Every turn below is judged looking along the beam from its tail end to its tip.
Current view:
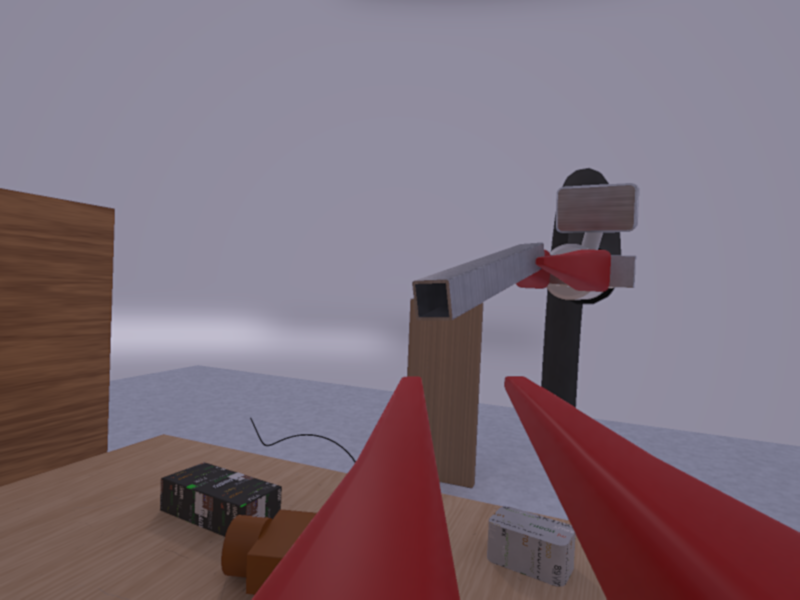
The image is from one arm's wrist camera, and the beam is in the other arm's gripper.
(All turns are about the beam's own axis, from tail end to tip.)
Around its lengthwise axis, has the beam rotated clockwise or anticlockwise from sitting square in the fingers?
clockwise
